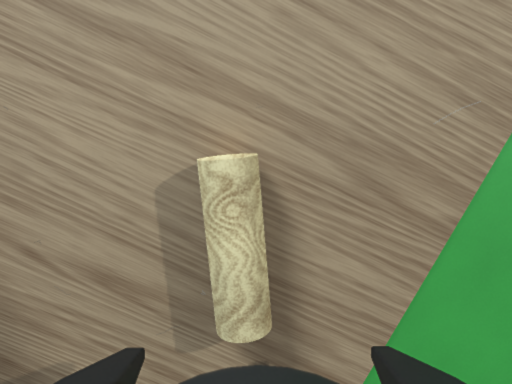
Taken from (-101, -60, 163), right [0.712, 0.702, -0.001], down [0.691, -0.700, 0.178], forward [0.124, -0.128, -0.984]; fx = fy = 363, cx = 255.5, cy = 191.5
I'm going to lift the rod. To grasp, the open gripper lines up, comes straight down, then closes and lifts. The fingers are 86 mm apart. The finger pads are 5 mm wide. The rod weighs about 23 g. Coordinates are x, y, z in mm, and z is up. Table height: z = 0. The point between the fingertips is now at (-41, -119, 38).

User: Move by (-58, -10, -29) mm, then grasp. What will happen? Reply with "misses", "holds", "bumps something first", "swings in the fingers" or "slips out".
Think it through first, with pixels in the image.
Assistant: Open fingertips: (51, 244) and (245, 243)
Their height above the table: 9 mm
Way in: a finger hits the rod at (244, 259).
Answer: bumps something first

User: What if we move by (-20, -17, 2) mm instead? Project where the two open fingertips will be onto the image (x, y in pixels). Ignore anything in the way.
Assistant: (74, 350) and (303, 349)
